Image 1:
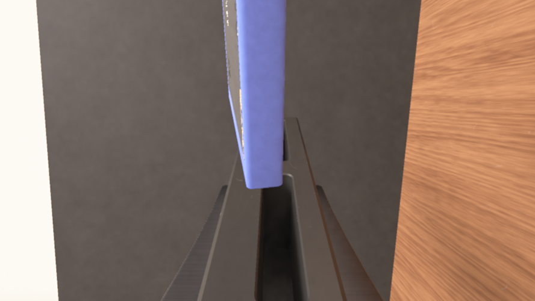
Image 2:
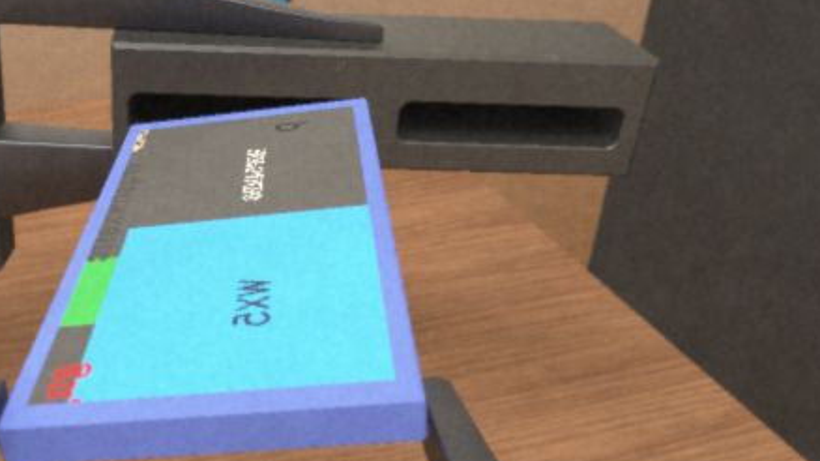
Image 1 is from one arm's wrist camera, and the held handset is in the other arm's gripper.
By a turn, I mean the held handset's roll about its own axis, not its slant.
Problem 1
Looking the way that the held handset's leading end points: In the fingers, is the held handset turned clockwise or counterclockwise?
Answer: Counterclockwise
